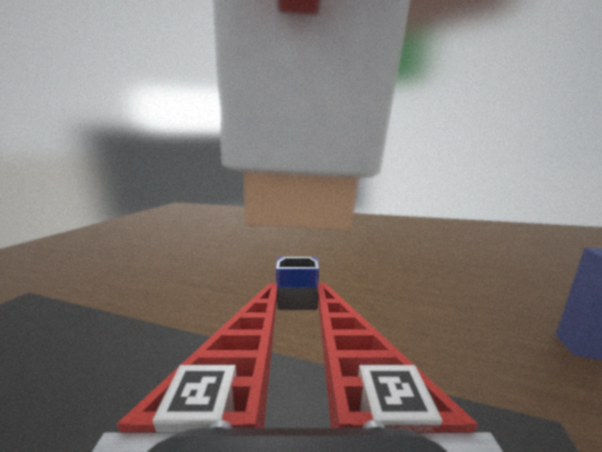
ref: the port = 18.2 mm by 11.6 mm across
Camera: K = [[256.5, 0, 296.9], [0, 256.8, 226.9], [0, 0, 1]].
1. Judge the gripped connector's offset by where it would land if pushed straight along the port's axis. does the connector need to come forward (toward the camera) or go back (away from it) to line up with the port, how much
back, 73 mm
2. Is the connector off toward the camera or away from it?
toward
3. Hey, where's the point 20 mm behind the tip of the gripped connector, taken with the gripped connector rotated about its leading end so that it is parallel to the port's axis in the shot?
(298, 100)
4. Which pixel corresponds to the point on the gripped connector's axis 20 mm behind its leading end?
(304, 98)
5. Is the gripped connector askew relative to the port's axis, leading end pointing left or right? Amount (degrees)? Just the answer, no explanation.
3.0° left
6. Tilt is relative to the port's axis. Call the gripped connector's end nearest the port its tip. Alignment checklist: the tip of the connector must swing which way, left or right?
right
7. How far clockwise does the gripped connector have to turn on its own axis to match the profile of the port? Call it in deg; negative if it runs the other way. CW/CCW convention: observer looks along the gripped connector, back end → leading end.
0.0
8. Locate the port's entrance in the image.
(297, 262)
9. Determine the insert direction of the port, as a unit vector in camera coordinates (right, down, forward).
[0.00, 0.96, 0.29]
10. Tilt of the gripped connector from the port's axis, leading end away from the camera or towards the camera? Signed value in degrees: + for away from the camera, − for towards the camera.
5.1
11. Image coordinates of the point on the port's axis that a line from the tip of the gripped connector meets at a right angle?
(297, 177)
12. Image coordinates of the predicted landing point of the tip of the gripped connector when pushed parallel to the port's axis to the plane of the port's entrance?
(298, 392)
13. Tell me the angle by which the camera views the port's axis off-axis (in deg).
65.5
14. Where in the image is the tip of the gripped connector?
(298, 217)
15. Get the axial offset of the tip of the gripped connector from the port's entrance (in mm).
43
